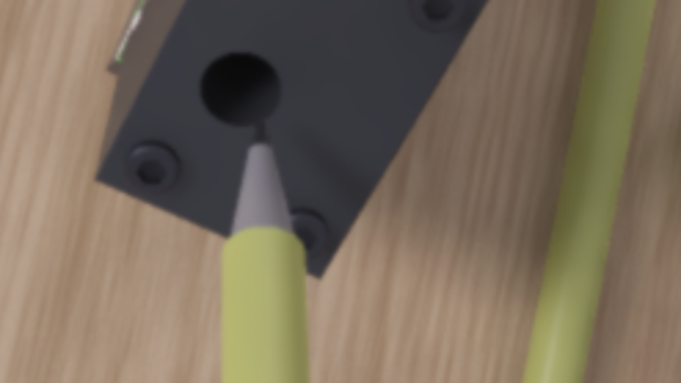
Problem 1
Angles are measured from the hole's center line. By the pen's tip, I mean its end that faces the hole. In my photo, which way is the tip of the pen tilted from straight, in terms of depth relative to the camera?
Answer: Toward the camera
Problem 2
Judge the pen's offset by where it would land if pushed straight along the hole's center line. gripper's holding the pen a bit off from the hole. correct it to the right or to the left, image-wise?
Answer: to the left
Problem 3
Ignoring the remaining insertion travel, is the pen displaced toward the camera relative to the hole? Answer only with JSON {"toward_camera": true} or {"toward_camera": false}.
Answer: {"toward_camera": false}
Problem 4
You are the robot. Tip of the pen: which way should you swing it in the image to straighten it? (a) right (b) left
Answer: a
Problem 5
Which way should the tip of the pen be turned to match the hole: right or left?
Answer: Right
